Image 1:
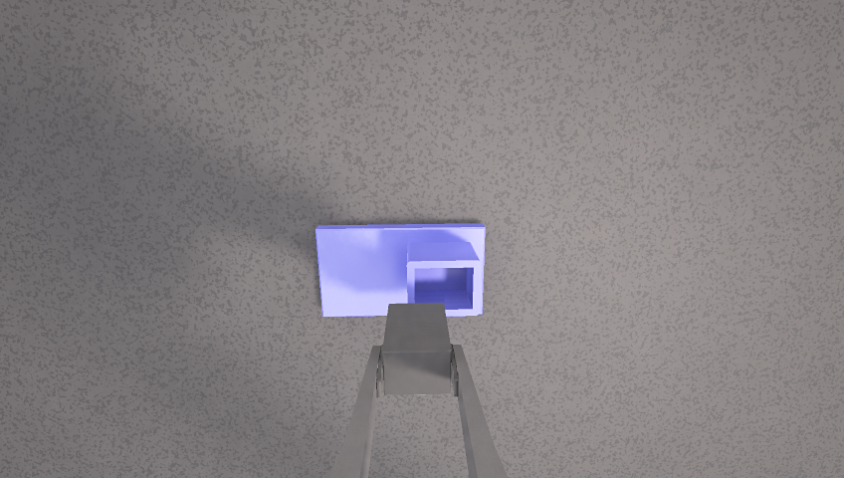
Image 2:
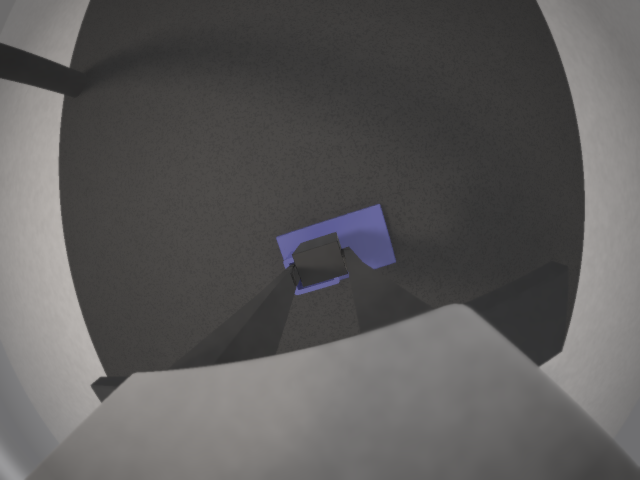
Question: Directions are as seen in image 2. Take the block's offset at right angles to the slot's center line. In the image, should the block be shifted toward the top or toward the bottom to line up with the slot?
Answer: Toward the bottom

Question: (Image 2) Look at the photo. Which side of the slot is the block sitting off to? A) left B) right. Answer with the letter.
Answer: B

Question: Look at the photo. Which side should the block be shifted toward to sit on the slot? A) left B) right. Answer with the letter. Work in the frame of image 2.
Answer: A

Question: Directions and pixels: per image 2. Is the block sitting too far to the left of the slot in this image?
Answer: No
